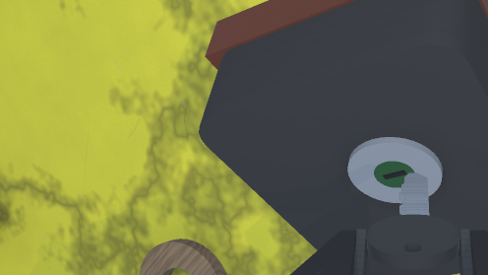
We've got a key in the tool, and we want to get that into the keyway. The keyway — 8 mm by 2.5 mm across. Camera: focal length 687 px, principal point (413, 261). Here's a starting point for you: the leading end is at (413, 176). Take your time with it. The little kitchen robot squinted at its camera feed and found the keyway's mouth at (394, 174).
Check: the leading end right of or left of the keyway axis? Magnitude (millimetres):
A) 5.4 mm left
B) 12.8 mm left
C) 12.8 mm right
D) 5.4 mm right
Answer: D
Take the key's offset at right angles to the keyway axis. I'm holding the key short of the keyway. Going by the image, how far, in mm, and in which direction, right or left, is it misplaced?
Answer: 5.4 mm, right
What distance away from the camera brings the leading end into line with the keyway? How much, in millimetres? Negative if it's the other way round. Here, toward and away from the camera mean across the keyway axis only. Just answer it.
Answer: 30.6
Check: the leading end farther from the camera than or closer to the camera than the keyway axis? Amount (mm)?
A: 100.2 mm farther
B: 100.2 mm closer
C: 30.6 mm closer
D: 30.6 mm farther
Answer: C
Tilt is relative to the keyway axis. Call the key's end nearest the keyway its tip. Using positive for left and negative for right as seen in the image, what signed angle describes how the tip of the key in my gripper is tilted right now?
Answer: 2°
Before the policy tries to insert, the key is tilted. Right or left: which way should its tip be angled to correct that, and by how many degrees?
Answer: Right, 2 degrees
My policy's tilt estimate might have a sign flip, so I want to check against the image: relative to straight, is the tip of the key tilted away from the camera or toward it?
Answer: The tip is tilted away from the camera.
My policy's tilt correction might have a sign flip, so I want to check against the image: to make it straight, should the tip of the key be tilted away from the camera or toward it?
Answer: The tip should be tilted toward the camera.
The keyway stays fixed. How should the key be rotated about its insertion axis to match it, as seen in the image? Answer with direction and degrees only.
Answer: counterclockwise 25 degrees
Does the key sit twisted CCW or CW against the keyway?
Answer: It sits twisted 25° CW.
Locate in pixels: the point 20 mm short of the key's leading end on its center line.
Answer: (413, 209)
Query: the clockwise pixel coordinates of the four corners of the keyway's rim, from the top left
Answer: (382, 175), (403, 169), (407, 174), (385, 179)
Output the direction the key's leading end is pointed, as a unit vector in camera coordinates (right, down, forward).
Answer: [0.00, -0.49, 0.87]
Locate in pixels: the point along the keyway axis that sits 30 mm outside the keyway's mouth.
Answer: (384, 253)
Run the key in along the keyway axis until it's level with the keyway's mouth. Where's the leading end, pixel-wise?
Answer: (420, 109)
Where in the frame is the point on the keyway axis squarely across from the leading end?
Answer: (386, 237)
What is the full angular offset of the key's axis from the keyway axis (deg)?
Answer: 29
